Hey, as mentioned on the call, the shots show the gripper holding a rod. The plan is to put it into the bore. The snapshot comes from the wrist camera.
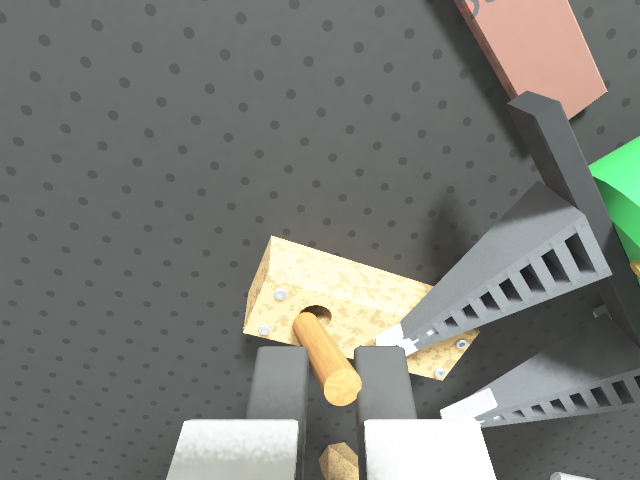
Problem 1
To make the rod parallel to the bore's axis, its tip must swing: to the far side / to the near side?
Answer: near side
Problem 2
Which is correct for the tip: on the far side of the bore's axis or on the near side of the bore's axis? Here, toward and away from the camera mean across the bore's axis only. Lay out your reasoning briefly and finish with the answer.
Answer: Tip at x=305, y=325, bore at x=314, y=319
Gap along the axis ≈ 1.9 mm
Pushed straight in, it lands at x=305, y=321
Its miss has a component of 1.6 px to the far side
Scale that way ≈ 2.42 px/mm
Offset = 1.6 / 2.42 = 0.7 mm
Final answer: far side
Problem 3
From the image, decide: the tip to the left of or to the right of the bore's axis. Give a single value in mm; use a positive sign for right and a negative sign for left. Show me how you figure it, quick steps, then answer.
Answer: Tip at x=305, y=325, bore at x=314, y=319
Gap along the axis ≈ 1.9 mm
Pushed straight in, it lands at x=305, y=321
Its miss has a component of 9.6 px left
Scale that way ≈ 3.18 px/mm
Offset = 9.6 / 3.18 = 3.0 mm
Final answer: -3.0
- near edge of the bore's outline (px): x=313, y=305
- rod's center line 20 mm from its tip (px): x=320, y=350
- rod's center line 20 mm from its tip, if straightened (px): x=308, y=376
